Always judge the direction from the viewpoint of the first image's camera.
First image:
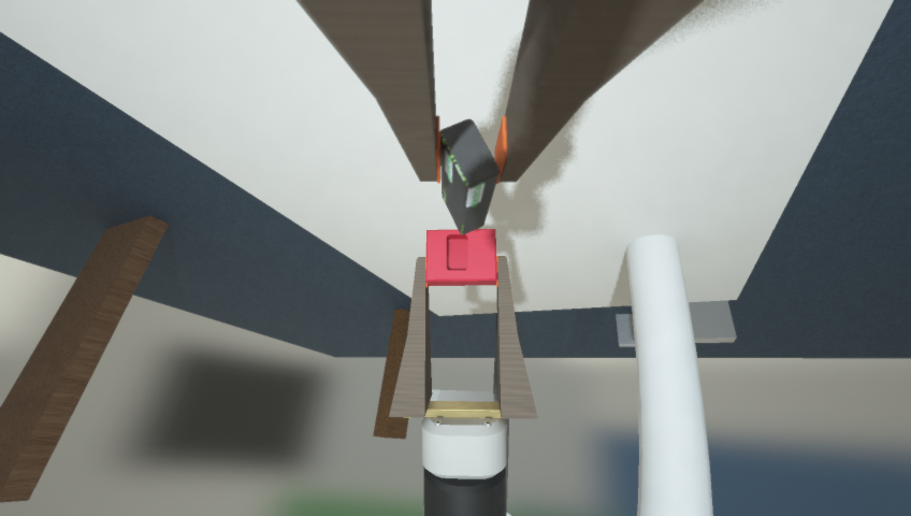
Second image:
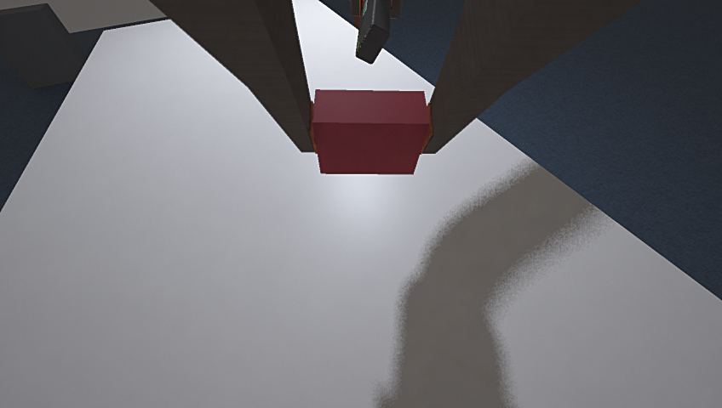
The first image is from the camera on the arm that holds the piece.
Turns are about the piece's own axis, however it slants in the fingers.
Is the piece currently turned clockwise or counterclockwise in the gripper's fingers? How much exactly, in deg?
counterclockwise, 25.4 degrees
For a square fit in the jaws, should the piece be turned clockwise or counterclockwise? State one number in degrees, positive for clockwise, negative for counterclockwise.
+25.4
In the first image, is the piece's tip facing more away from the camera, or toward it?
away
